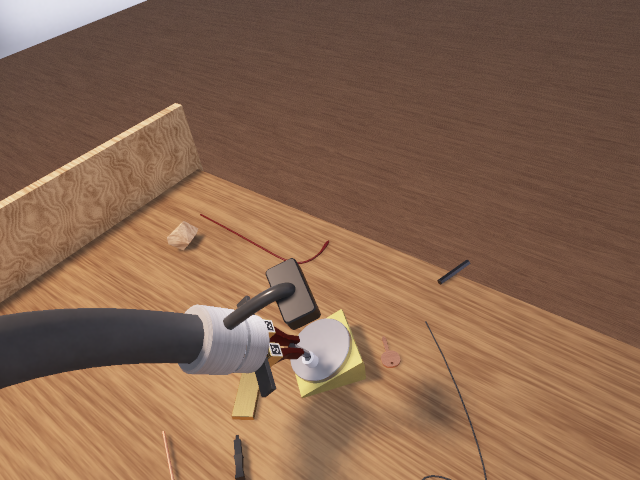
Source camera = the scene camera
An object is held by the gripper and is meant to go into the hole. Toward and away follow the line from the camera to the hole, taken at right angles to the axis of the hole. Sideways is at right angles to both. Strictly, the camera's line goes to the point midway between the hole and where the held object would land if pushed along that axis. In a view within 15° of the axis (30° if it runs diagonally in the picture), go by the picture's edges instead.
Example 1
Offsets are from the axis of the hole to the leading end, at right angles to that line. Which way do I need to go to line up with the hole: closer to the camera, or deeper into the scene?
Closer to the camera.

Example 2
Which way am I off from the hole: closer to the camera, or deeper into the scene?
Deeper into the scene.

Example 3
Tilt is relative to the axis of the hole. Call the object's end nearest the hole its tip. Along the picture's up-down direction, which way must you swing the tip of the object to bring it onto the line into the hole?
Downward

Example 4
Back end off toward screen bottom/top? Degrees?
Toward screen bottom, 4°

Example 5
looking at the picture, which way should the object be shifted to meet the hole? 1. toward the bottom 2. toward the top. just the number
1

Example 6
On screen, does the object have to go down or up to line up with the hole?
Down

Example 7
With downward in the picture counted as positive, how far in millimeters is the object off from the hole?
-2.4 mm

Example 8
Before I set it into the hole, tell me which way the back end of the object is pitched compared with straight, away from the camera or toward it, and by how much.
Toward the camera by 23°
